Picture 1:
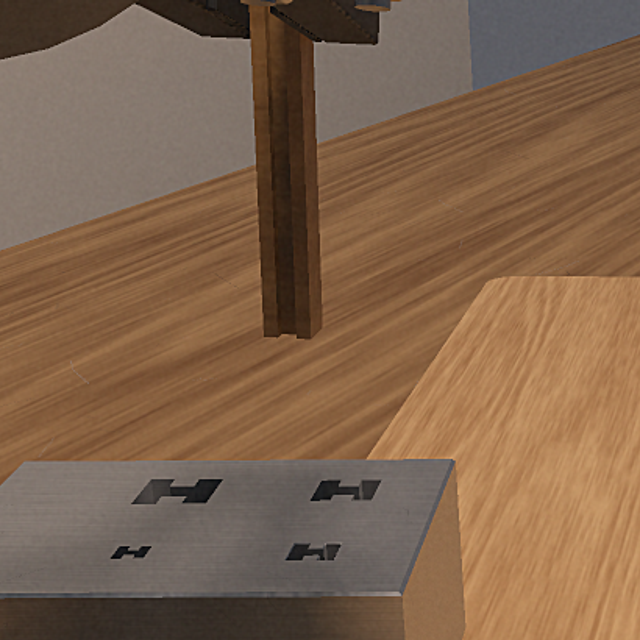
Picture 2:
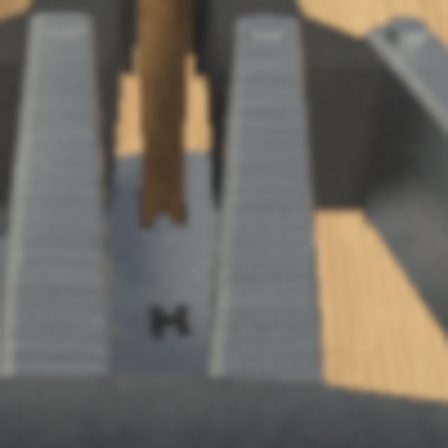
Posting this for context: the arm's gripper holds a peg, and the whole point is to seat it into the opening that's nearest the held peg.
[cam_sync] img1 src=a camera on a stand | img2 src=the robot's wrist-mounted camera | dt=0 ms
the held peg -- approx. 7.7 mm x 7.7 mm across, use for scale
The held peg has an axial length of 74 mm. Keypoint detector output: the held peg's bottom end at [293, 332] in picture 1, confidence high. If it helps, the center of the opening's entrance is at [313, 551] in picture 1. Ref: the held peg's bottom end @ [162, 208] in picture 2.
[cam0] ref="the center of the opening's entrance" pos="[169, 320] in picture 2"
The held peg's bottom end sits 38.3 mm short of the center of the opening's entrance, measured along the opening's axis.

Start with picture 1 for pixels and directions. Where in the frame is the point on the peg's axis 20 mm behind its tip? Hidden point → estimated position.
[288, 209]

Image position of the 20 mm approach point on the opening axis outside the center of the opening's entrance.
[303, 439]

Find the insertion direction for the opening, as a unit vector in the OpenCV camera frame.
[0.01, 0.92, 0.38]

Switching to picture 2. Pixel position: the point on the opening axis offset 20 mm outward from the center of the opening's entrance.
[166, 266]

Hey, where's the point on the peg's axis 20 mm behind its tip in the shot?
[163, 134]

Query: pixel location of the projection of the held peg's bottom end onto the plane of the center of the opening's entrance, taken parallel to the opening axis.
[169, 320]

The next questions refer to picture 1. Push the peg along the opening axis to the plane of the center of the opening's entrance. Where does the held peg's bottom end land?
[313, 551]

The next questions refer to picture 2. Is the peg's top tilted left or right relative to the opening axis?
Right

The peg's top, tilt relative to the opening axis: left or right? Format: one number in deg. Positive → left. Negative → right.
-3

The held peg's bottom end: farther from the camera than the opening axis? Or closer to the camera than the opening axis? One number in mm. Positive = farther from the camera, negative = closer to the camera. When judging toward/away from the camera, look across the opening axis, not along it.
0.0

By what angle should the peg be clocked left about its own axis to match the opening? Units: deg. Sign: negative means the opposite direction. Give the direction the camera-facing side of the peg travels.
-3

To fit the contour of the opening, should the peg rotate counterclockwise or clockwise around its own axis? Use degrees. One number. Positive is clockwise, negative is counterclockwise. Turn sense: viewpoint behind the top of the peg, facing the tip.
-3

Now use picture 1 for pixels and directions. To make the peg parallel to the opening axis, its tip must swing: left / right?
Right

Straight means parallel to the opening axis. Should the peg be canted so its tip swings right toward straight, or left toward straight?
Right

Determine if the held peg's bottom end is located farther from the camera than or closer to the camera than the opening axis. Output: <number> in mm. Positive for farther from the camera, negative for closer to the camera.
0.0
